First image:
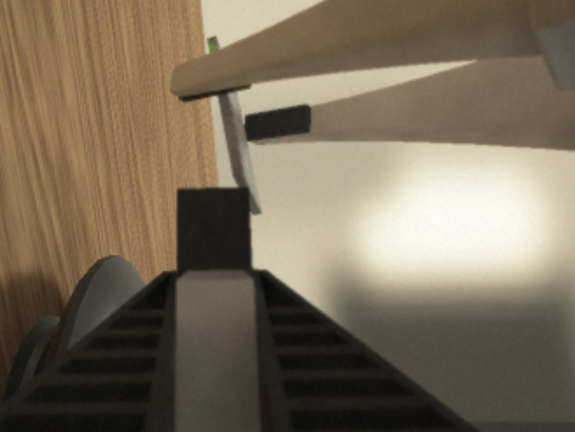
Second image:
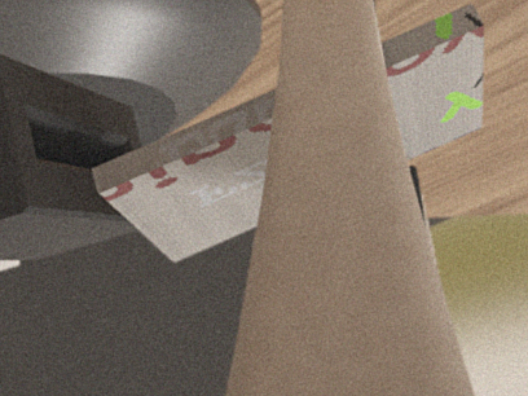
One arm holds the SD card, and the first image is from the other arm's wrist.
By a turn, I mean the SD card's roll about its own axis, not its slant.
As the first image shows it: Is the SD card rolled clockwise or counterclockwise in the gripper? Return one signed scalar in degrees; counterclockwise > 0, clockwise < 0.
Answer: -23.1
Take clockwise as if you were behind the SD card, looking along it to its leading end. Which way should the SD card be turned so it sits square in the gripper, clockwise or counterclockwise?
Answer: Clockwise
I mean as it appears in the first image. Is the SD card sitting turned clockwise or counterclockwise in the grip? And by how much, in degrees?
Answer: Clockwise, 23.1°
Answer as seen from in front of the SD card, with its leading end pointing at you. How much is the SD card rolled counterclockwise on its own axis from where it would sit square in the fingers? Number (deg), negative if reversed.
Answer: -23.1
